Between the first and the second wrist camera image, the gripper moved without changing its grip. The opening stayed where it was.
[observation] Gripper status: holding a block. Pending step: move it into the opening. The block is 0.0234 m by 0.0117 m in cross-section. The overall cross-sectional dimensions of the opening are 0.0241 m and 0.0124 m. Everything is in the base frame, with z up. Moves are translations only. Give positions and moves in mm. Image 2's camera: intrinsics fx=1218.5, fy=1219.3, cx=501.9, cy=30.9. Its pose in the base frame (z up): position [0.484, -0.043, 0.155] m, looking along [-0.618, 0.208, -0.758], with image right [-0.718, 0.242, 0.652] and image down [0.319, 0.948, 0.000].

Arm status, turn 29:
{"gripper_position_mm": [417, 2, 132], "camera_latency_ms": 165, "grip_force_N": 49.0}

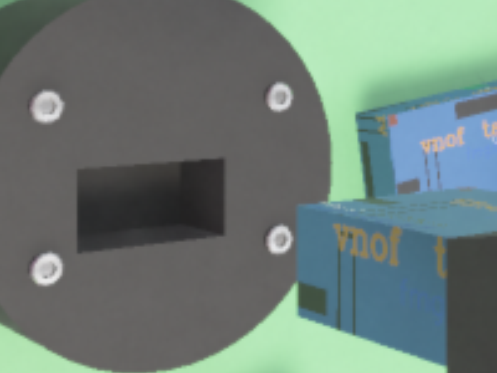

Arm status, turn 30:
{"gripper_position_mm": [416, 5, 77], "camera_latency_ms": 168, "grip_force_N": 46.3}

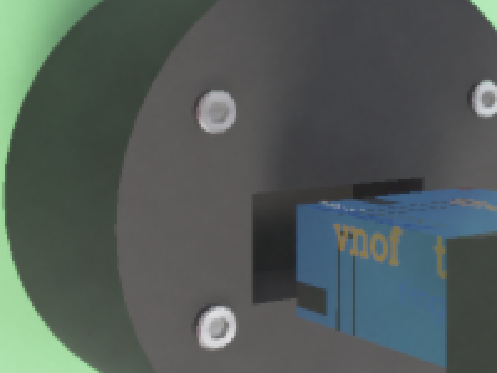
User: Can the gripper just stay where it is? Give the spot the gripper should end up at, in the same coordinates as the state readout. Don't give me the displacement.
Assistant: [416, 5, 77]
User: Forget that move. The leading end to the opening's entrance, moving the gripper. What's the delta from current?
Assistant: [0, 0, -9]
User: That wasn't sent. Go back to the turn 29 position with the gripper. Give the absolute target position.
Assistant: [417, 2, 132]
